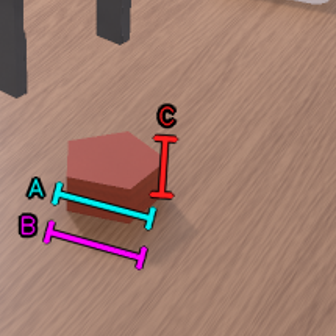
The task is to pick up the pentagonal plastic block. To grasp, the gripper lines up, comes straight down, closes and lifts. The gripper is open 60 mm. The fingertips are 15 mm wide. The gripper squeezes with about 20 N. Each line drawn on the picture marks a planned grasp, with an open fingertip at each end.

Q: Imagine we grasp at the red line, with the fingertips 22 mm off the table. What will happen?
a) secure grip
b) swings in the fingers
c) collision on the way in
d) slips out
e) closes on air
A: d
